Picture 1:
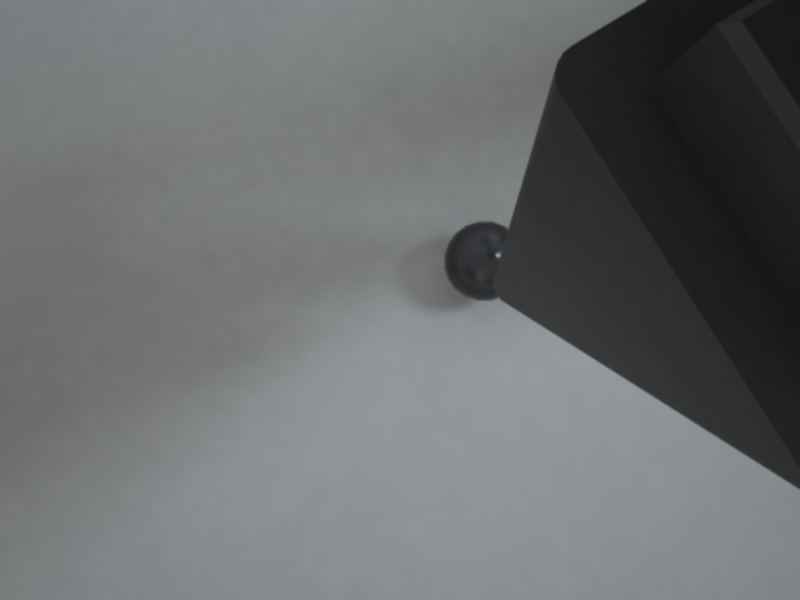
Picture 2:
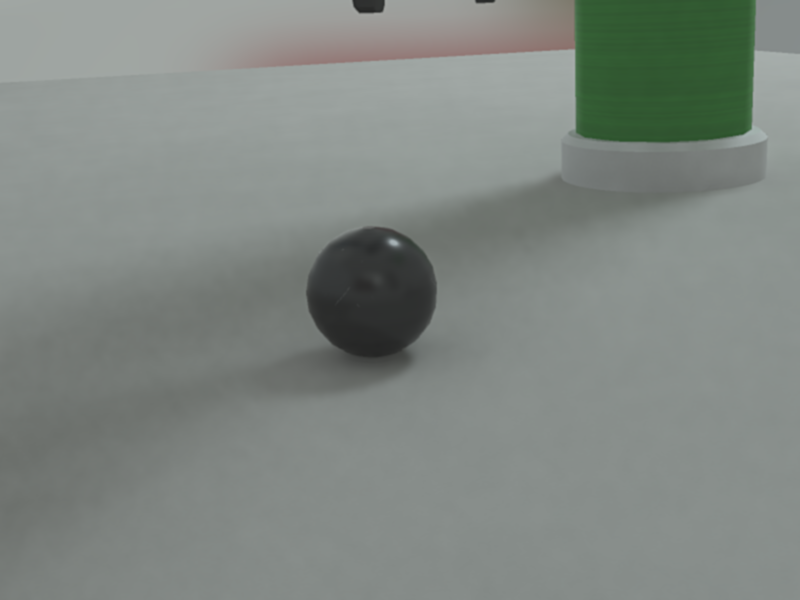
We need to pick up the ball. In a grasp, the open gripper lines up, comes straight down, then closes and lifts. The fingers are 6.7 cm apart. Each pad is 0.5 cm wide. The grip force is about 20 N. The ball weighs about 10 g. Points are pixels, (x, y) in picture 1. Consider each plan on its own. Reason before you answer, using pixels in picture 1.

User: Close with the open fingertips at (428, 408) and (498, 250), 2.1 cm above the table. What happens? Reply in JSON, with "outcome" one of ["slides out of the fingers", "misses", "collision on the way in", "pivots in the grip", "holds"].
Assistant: Way in: a finger hits the ball at (500, 244).
Answer: {"outcome": "collision on the way in"}

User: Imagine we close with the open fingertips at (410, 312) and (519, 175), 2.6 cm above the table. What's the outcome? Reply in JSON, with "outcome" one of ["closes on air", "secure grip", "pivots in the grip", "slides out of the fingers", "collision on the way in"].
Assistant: Way in: clear.
The fingers overlap it by 0.4 cm from their tips.
They meet a corner or a slope.
That's too steep for friction to hold.
Answer: {"outcome": "slides out of the fingers"}

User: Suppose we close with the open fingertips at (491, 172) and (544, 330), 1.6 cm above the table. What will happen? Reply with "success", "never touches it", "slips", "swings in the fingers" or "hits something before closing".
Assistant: Way in: clear.
The fingers overlap it by 1.0 cm from their tips.
They meet a corner or a slope.
That's too steep for friction to hold.
Answer: slips
